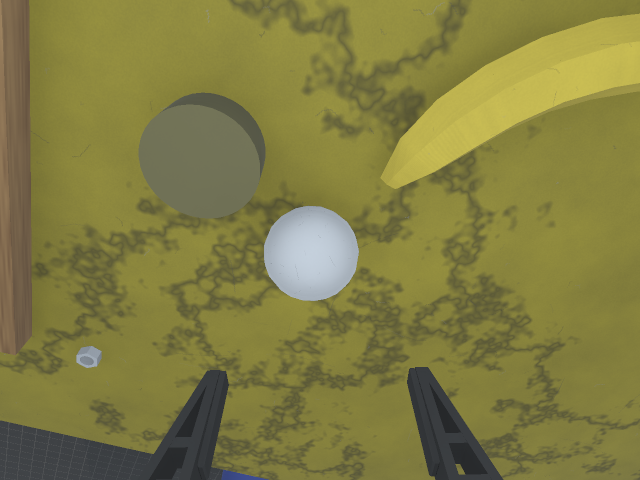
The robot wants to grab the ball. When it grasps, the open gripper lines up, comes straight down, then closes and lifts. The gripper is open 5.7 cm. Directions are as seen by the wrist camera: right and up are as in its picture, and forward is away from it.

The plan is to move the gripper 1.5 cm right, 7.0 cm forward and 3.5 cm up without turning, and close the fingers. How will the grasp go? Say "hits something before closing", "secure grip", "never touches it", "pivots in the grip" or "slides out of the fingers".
hits something before closing
